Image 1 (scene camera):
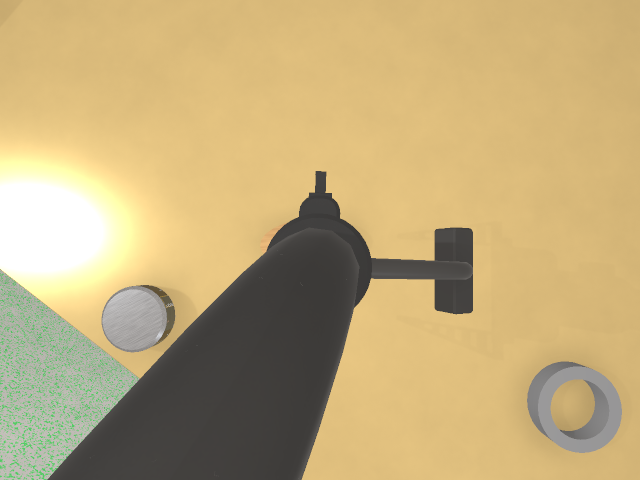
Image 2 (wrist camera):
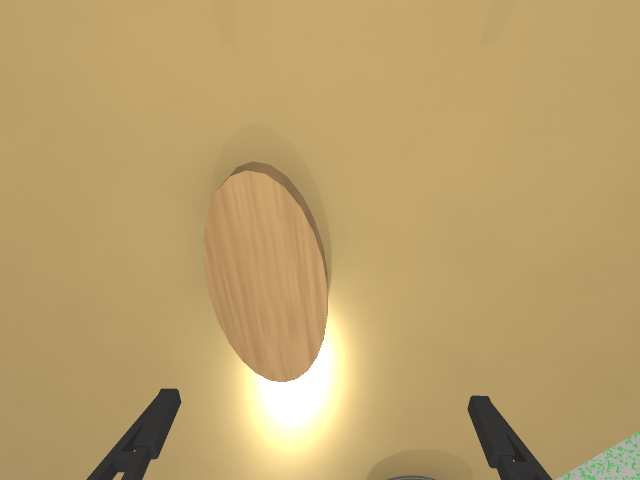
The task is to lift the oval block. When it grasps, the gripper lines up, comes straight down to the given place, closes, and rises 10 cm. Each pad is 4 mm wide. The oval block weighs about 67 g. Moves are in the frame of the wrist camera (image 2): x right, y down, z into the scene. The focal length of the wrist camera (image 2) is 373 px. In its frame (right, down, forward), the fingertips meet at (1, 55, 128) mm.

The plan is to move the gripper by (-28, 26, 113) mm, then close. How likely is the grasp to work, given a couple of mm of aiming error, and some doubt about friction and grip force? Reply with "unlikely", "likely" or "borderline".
unlikely
